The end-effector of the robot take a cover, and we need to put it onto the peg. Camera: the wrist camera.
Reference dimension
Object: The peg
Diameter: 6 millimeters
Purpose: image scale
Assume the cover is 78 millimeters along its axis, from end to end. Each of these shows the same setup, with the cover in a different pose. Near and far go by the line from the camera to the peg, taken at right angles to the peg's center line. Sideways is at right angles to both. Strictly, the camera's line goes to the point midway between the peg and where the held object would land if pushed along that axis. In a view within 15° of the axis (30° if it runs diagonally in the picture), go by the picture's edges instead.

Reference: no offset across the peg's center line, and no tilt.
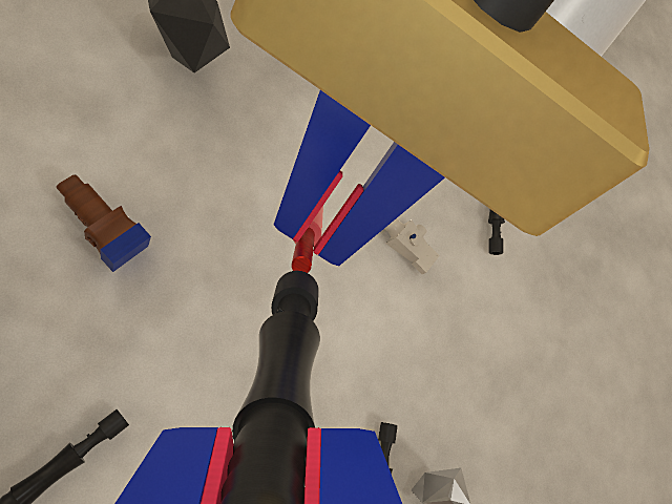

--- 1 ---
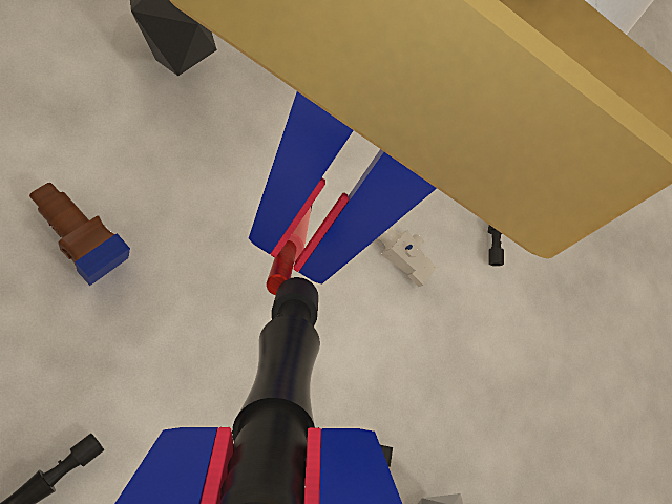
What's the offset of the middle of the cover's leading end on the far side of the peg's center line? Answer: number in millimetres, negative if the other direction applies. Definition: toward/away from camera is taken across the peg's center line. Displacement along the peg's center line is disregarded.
+1.8
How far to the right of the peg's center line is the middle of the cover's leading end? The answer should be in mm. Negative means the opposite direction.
+5.8

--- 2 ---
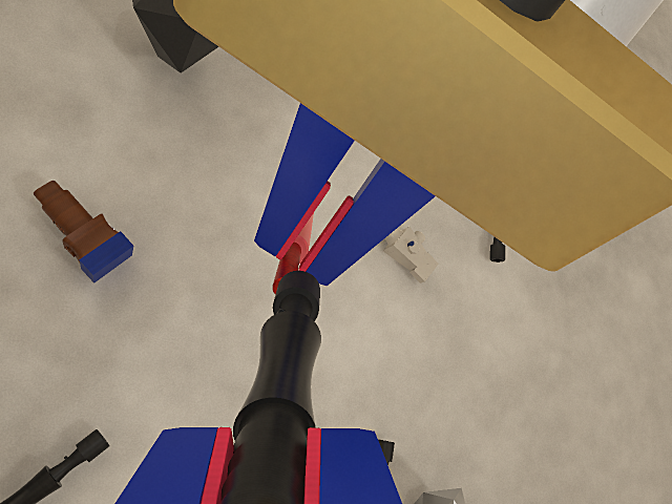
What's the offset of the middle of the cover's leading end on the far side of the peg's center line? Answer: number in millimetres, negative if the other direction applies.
-1.0
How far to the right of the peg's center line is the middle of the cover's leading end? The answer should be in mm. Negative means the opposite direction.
+4.1

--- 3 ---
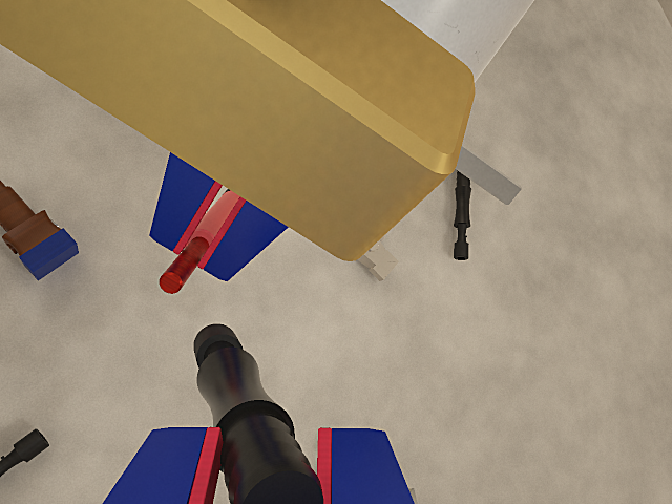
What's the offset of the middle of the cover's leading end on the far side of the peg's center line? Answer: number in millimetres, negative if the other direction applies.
+7.3
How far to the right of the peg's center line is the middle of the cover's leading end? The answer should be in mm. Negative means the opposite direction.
+17.9

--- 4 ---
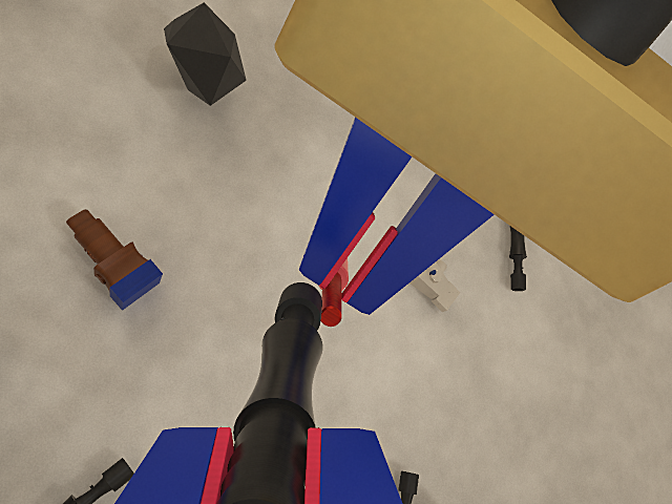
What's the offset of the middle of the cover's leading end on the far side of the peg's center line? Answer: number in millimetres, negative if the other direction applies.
-3.9
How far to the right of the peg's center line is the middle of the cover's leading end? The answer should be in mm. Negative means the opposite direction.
-8.3

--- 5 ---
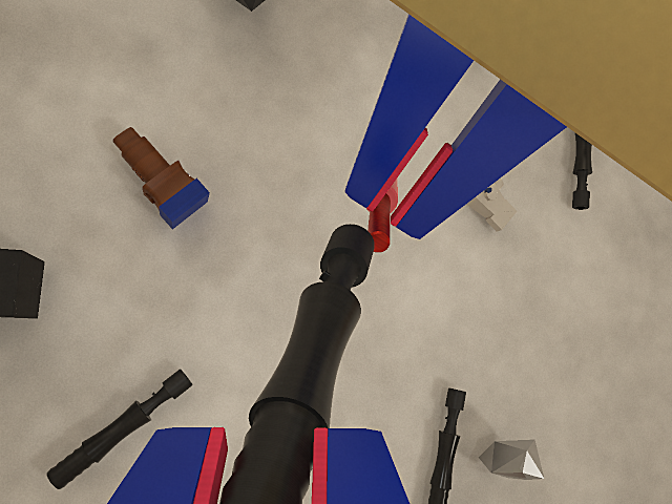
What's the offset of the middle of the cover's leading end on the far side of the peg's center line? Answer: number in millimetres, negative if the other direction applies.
-0.1
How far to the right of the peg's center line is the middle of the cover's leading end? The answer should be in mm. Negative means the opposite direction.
-6.4

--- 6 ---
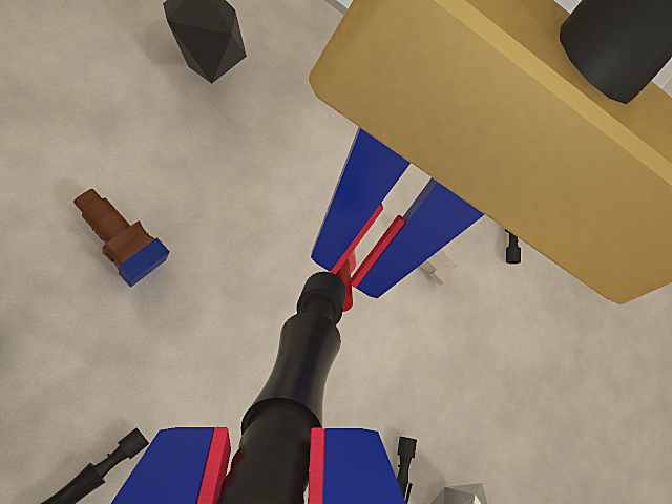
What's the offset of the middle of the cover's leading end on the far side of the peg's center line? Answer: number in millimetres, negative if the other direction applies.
-8.5
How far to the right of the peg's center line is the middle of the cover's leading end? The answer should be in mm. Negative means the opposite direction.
-4.7
